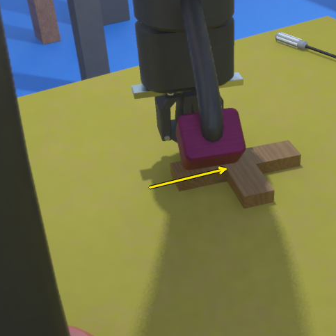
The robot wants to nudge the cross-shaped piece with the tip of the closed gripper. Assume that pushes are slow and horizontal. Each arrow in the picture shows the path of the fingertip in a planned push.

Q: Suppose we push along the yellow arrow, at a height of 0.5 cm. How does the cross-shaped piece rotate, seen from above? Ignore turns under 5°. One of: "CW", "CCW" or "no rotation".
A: no rotation
